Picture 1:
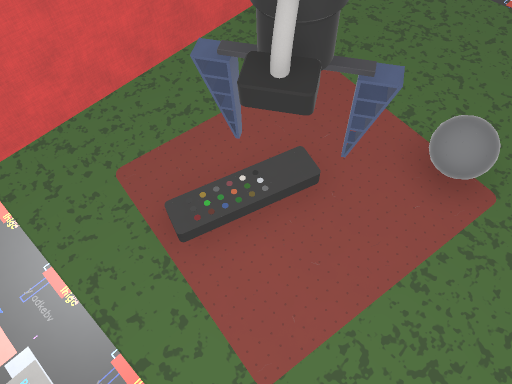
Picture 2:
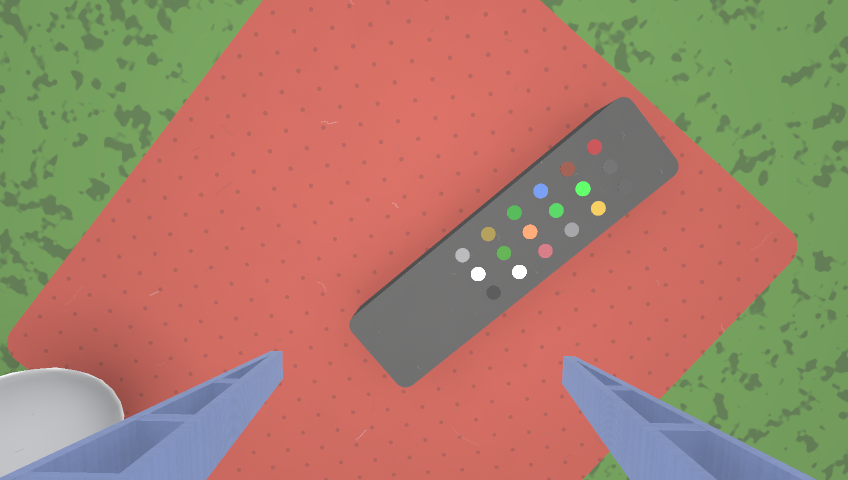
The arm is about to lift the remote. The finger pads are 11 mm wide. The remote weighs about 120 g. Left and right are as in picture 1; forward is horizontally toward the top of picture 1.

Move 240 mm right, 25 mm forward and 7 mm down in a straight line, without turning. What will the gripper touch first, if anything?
The ball
